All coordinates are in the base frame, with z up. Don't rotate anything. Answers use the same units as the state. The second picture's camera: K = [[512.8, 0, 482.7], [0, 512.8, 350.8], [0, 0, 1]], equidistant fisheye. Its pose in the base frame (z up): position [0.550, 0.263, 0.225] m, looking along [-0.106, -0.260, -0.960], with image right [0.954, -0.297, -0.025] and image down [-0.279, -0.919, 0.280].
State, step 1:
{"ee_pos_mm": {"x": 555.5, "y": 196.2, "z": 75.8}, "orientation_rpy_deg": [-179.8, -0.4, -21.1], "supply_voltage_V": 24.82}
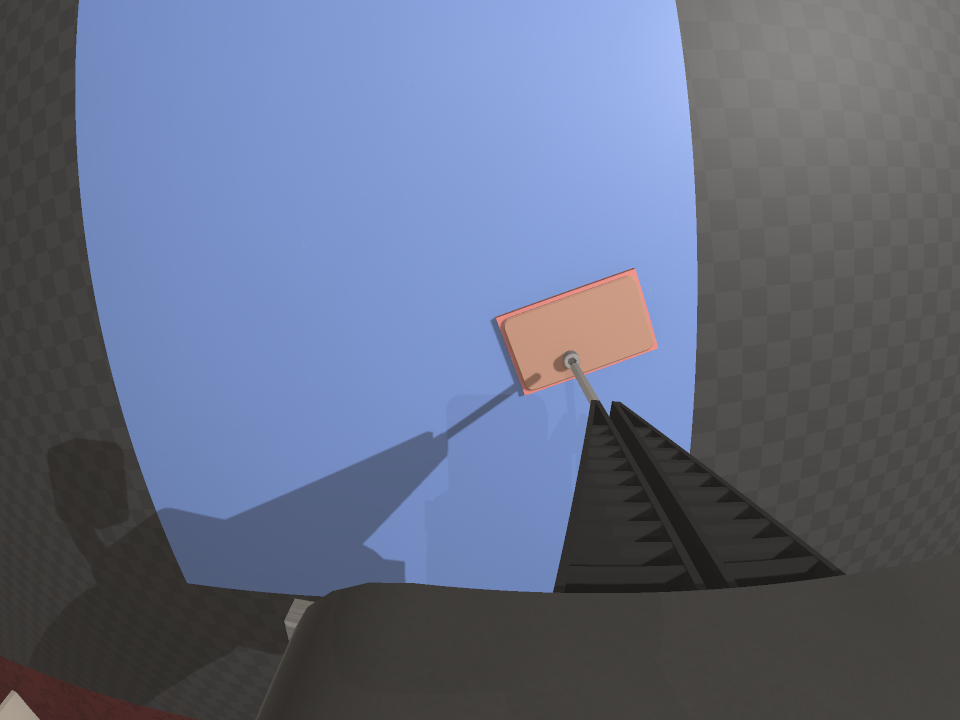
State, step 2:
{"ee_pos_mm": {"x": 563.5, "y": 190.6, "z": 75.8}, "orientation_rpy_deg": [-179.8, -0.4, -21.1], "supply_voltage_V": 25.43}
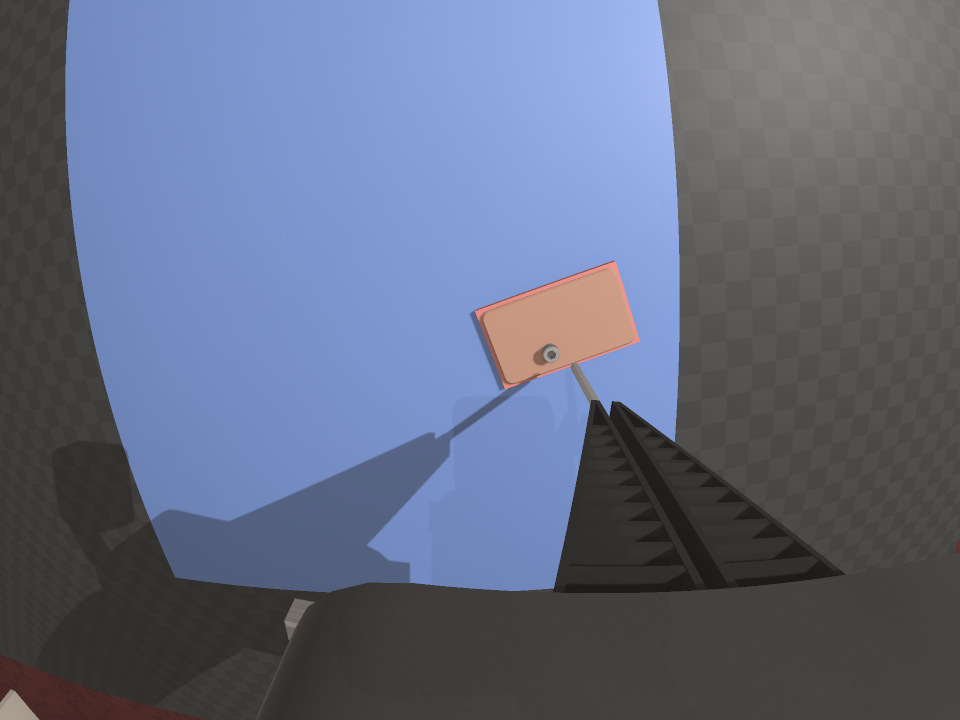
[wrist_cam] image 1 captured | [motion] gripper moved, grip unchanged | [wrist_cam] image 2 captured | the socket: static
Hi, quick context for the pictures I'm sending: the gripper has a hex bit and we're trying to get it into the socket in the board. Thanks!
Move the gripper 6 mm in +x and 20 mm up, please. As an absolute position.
{"x": 569.5, "y": 190.6, "z": 95.8}
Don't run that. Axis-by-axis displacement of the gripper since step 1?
{"x": 8.0, "y": -5.6, "z": 0.0}
